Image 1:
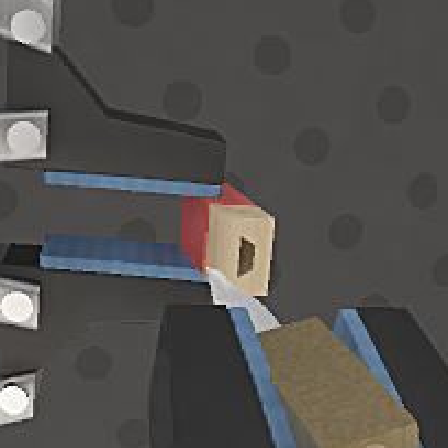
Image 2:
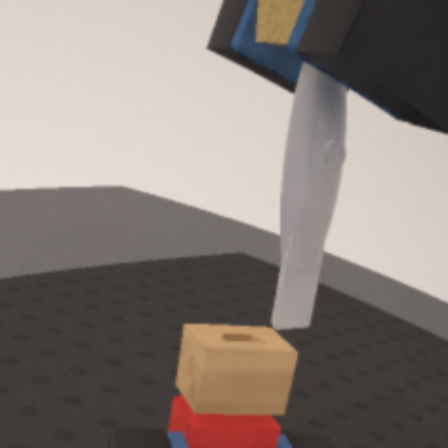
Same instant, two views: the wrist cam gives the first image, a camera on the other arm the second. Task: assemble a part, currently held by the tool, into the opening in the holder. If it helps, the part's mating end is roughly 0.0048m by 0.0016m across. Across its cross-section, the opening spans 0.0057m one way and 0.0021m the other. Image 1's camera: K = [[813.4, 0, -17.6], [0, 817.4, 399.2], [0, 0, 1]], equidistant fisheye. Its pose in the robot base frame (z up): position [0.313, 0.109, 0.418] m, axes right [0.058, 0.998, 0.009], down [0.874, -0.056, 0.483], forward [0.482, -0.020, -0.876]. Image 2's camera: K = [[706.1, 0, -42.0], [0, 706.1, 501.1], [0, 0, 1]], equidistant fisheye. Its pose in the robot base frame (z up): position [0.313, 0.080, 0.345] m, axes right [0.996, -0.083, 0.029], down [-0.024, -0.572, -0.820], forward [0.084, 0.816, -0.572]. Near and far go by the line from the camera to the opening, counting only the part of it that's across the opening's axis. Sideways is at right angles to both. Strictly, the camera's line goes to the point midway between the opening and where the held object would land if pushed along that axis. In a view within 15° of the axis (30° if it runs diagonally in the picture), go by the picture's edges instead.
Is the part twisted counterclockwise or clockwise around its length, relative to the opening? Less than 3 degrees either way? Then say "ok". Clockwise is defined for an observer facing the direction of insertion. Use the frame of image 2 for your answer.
Counterclockwise

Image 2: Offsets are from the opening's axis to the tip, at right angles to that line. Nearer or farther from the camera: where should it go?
farther

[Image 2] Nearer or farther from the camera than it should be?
nearer
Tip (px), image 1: [215, 282]
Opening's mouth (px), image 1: [246, 257]
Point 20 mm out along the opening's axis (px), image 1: [301, 312]
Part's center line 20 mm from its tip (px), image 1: [265, 345]
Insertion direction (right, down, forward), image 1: [0.00, -0.45, 0.89]
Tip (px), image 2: [287, 325]
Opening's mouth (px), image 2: [240, 337]
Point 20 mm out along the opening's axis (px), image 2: [268, 146]
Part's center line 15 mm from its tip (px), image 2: [312, 174]
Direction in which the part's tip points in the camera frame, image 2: [0.01, 0.82, 0.58]
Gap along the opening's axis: 3 mm
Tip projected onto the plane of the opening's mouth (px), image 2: [280, 358]
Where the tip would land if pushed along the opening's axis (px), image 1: [208, 274]
